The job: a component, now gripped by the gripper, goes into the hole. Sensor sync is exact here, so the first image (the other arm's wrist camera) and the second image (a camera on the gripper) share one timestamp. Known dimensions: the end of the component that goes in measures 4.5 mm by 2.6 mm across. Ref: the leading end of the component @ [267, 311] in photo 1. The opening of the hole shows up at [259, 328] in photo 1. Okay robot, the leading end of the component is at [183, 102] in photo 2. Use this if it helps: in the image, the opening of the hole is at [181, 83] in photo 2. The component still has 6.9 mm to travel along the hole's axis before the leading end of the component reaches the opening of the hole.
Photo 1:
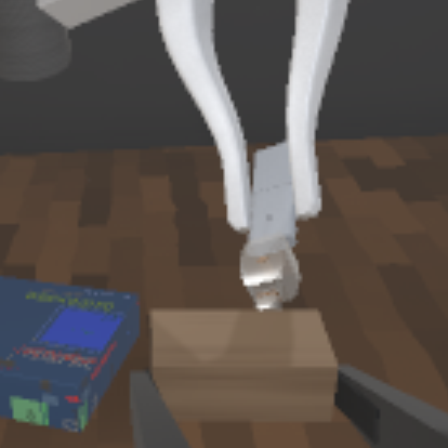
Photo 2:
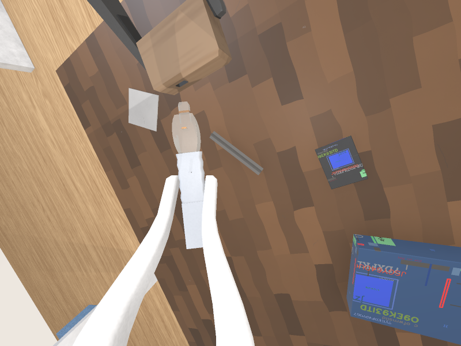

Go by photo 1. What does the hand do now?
Tilt the component's rear end 11 deg left and 9 deg away from the camera, pivoting on its tip. Turn it 25 deg counterclockwise, as seen from its rear end. Move the component 2.4 mm left and 1.0 mm towards the camera. Then push it straight in.
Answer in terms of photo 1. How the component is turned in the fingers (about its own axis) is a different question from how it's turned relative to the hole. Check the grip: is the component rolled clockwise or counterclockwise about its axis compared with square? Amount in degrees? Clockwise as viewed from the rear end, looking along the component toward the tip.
Unclear from this view: probably between 36 deg clockwise and 5 deg counterclockwise. I'd look again from closer, or from another side.
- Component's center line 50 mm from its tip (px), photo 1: [275, 176]
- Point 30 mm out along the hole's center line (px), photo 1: [242, 258]
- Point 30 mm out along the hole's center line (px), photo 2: [206, 151]
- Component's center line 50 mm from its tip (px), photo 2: [196, 218]
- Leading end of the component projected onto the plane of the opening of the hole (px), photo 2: [177, 86]
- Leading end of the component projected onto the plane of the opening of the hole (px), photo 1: [272, 329]
